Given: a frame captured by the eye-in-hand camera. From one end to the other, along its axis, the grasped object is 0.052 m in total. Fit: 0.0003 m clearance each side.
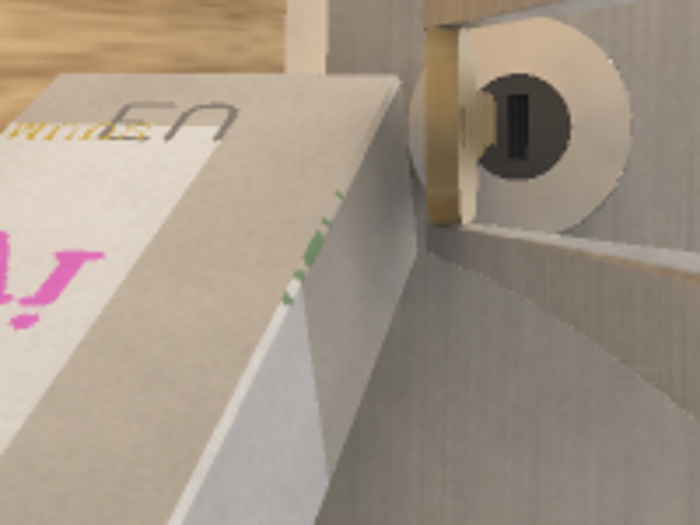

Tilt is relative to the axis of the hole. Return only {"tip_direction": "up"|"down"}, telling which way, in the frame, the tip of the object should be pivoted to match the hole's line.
{"tip_direction": "down"}
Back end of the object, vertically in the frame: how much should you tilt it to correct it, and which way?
3°, up
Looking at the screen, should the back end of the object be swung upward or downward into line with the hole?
upward
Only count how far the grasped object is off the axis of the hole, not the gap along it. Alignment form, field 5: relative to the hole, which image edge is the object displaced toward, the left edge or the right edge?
Left edge
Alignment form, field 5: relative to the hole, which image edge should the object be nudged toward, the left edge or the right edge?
Right edge
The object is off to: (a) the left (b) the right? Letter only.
a
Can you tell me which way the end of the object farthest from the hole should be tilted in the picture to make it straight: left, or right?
Left
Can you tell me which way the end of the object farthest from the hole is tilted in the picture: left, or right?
Right
